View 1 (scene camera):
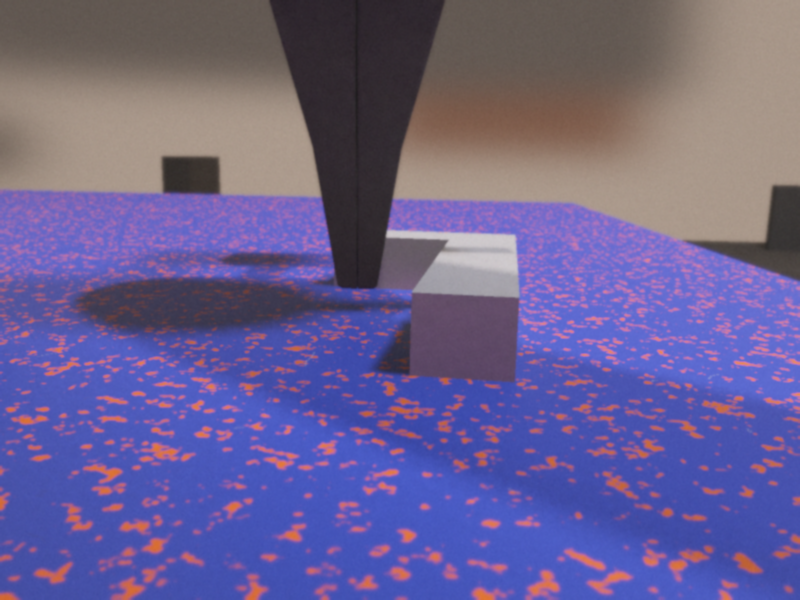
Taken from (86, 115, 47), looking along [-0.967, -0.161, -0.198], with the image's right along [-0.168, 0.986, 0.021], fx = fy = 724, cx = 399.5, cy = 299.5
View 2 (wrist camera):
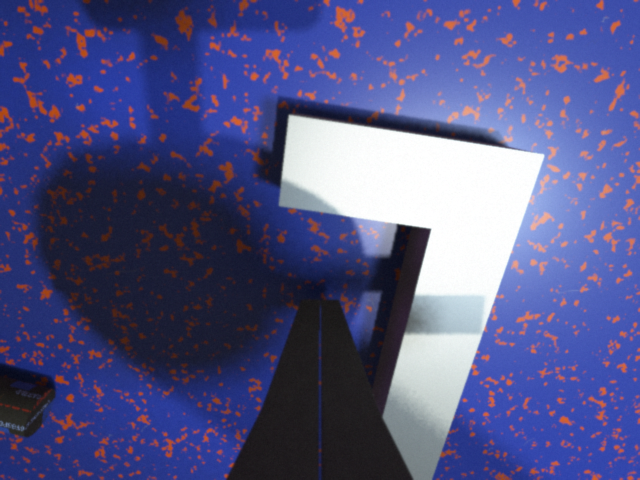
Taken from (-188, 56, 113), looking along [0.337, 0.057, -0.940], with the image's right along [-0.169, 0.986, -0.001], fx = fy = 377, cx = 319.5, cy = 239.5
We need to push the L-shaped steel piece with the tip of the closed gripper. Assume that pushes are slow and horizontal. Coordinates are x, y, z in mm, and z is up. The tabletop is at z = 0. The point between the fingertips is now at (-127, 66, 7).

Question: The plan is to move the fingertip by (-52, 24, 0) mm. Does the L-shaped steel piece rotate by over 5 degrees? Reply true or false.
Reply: true

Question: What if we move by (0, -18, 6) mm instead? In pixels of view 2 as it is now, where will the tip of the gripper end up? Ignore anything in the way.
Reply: (260, 311)
